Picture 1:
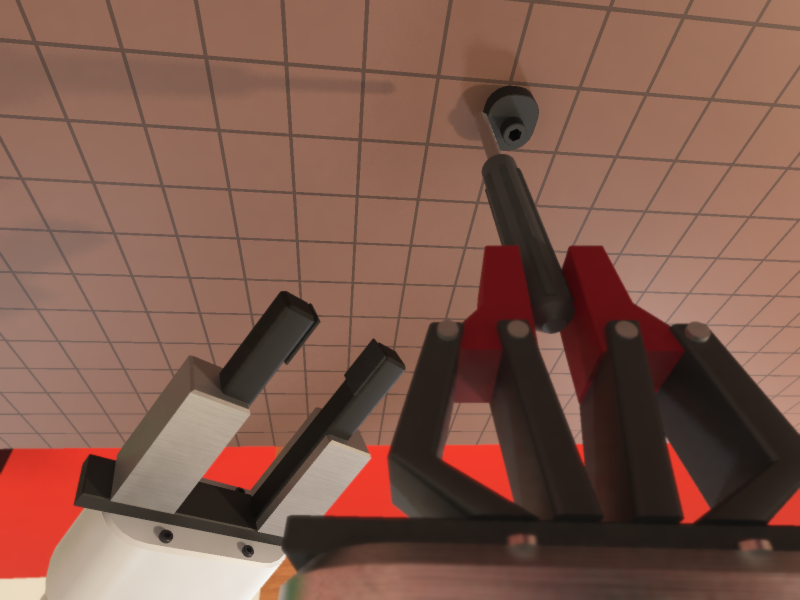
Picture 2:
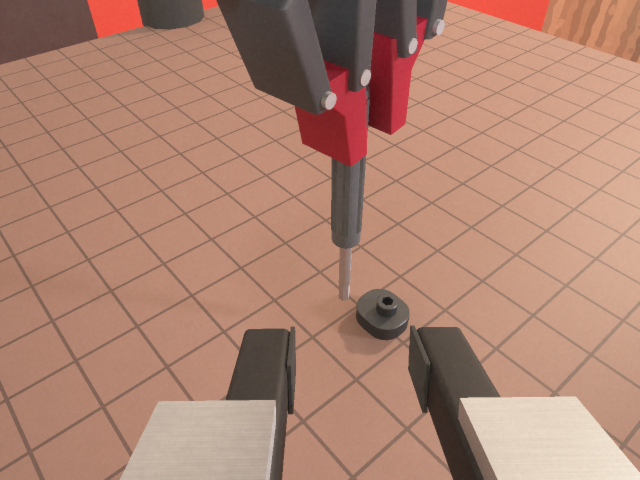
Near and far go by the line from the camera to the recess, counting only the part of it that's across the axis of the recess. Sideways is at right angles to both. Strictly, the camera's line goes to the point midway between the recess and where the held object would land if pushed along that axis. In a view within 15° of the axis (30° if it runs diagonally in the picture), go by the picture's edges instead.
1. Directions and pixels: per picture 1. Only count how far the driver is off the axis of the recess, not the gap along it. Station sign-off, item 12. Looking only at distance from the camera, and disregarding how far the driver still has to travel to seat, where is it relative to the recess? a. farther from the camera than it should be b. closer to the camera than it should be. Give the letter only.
b

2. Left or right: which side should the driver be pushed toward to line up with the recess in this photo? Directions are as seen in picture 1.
right

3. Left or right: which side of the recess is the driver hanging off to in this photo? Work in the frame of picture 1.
left

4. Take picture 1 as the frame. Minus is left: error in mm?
-10 mm
